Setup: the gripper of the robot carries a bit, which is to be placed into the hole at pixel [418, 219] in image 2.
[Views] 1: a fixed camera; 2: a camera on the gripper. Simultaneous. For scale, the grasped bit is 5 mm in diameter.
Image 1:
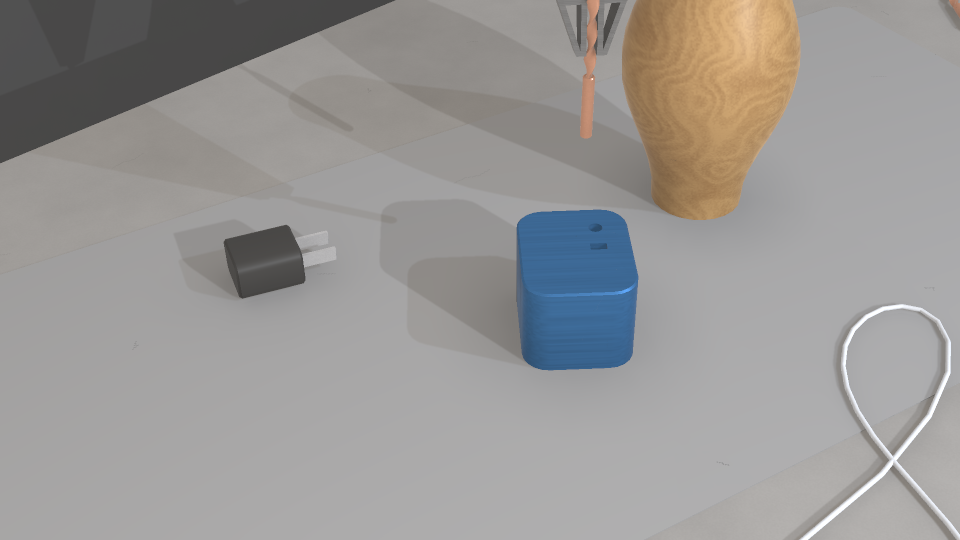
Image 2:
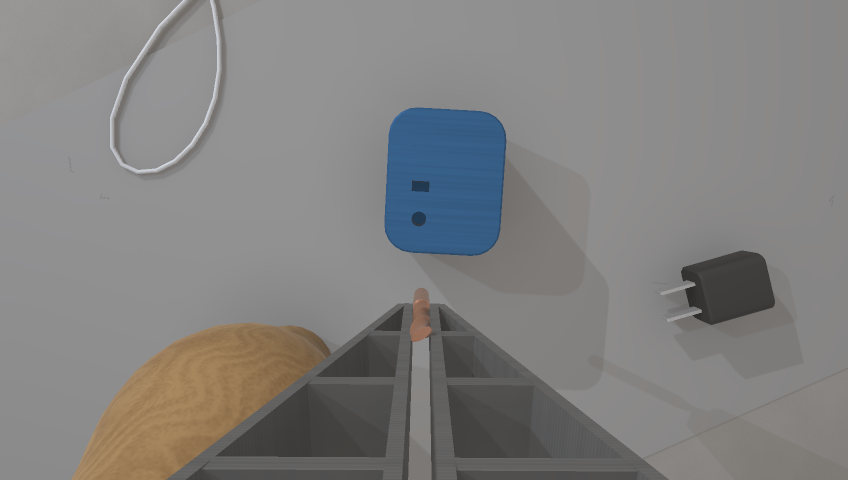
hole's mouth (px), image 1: [595, 227]
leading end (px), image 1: [585, 135]
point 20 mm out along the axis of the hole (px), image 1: [597, 187]
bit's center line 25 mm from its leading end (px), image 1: [588, 84]
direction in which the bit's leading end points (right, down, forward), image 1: [0.01, 0.74, 0.67]
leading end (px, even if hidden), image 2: [421, 294]
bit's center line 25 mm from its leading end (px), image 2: [421, 305]
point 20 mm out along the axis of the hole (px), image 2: [418, 221]
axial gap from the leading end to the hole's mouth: 29 mm
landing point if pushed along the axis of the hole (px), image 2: [421, 280]
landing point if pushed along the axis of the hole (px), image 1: [583, 194]
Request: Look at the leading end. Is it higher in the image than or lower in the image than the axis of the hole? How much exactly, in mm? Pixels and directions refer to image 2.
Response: 24 mm lower
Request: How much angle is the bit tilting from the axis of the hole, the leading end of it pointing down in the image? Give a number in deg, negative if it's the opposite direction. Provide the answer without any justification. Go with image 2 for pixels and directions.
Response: +4
